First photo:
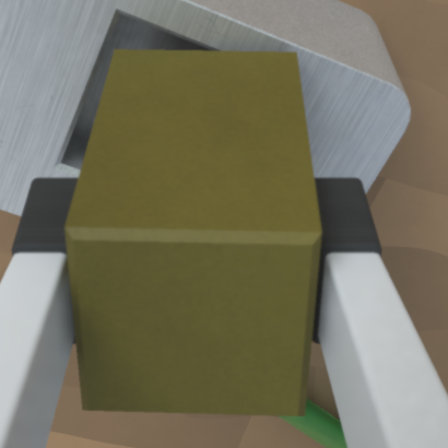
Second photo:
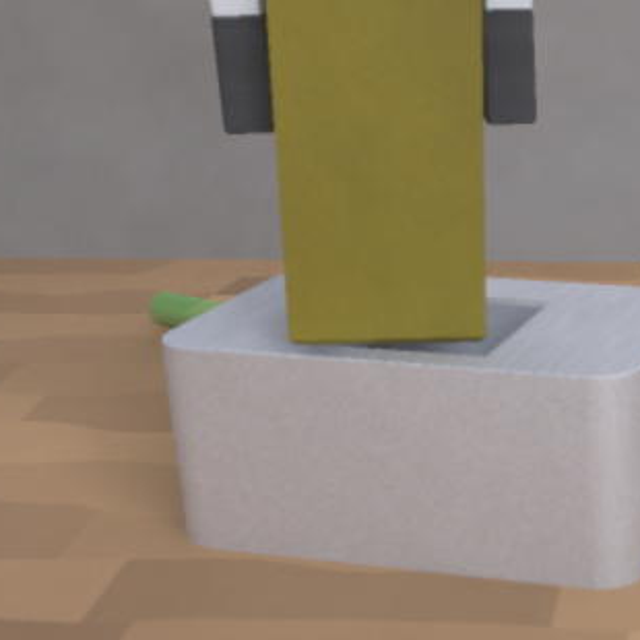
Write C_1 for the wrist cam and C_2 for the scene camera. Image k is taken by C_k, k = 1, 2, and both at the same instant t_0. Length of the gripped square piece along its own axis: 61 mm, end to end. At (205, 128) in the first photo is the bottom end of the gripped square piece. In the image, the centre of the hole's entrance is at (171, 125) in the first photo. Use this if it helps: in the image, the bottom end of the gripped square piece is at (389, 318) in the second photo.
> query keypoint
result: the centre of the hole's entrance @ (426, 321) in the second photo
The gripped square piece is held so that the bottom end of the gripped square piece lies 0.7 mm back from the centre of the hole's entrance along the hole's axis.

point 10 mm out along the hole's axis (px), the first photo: (169, 150)
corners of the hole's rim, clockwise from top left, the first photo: (119, 15), (289, 83), (216, 221), (59, 165)
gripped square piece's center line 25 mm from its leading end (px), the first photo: (200, 196)
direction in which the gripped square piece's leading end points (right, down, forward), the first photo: [0.04, -0.55, 0.84]
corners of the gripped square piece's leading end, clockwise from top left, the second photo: (306, 297), (472, 295), (479, 341), (296, 345)
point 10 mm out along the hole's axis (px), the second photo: (422, 267)
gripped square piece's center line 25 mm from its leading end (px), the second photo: (384, 182)
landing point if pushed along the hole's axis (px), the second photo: (389, 322)
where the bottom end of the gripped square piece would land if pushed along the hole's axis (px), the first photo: (205, 126)
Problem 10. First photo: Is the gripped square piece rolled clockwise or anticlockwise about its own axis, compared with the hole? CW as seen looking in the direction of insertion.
anticlockwise
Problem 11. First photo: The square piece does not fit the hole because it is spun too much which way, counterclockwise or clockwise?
counterclockwise
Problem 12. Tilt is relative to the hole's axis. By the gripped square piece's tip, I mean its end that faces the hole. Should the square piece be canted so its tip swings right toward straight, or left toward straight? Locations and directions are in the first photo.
Left
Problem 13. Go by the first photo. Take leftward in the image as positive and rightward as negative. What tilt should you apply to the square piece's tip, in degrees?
2°
